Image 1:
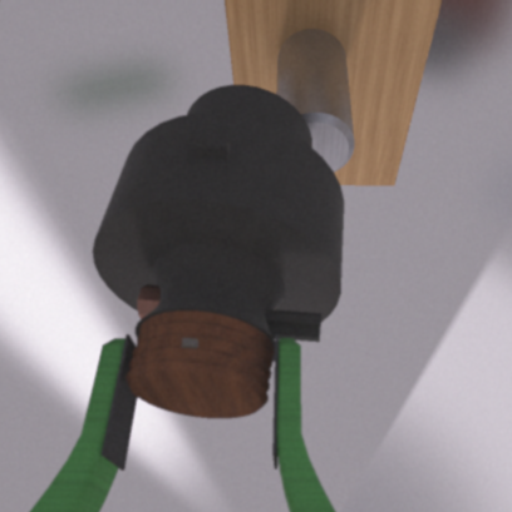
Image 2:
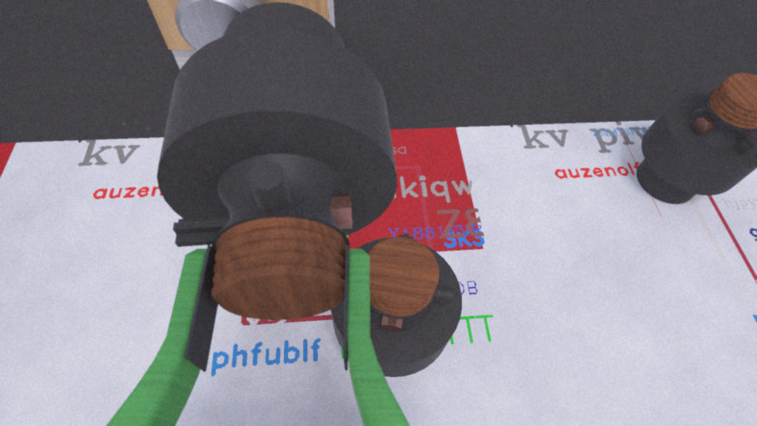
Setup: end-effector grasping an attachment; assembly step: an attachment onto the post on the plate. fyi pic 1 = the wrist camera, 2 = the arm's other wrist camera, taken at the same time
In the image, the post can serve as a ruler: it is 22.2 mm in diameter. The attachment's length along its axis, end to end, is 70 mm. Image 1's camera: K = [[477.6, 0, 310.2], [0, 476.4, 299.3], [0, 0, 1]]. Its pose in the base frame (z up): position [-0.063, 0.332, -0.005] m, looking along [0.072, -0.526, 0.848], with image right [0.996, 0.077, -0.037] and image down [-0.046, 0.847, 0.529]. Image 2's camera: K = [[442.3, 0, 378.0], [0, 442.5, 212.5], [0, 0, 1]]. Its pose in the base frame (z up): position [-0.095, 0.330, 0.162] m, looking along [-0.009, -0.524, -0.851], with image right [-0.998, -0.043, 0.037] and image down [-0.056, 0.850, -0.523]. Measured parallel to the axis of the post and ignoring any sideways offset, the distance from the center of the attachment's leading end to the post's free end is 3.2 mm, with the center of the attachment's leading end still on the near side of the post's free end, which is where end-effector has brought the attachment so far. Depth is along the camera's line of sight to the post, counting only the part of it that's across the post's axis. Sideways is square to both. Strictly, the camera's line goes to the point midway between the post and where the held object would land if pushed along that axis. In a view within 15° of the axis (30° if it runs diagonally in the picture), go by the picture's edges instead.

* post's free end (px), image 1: (314, 150)
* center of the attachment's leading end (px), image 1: (249, 142)
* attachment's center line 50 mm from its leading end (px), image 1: (216, 304)
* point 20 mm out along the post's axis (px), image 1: (316, 204)
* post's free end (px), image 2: (217, 32)
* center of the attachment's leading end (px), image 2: (285, 57)
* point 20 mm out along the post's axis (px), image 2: (203, 84)
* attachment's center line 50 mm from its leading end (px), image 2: (283, 211)
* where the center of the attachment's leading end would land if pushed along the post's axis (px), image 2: (286, 50)
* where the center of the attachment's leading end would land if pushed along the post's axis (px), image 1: (249, 134)
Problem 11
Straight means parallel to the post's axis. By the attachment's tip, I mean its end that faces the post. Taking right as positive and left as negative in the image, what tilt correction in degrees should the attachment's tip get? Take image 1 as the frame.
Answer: -5°
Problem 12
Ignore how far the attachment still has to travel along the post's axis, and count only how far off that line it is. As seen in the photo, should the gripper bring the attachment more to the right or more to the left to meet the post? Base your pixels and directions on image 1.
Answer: It should bring it more to the right.
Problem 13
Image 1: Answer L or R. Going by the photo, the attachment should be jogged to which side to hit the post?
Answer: R
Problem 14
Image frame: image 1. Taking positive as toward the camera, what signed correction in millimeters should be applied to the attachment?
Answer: -4.8 mm
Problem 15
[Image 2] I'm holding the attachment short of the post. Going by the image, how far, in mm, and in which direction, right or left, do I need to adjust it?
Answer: 18.3 mm, left
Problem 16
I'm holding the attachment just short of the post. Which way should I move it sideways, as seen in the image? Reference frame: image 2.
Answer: Left.
